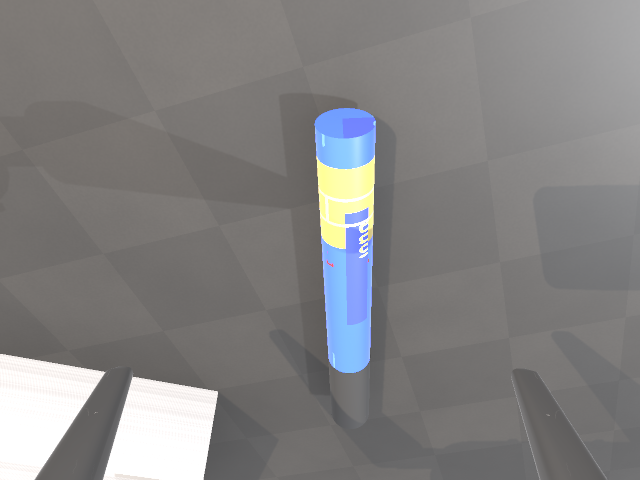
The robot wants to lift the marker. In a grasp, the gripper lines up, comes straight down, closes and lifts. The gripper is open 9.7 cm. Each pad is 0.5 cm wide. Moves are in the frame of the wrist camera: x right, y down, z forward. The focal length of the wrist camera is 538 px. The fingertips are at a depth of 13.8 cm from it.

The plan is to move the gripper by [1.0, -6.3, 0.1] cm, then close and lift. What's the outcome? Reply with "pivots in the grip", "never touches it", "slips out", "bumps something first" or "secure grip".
slips out

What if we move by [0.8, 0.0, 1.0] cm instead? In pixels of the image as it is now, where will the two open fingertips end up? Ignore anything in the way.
[175, 362] and [529, 364]

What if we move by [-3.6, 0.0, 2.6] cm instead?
[45, 349] and [364, 351]

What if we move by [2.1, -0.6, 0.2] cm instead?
[217, 347] and [591, 349]

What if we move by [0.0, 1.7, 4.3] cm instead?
[177, 390] and [465, 391]

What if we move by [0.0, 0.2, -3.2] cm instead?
[75, 421] and [570, 423]

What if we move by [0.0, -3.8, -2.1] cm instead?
[98, 220] and [546, 221]
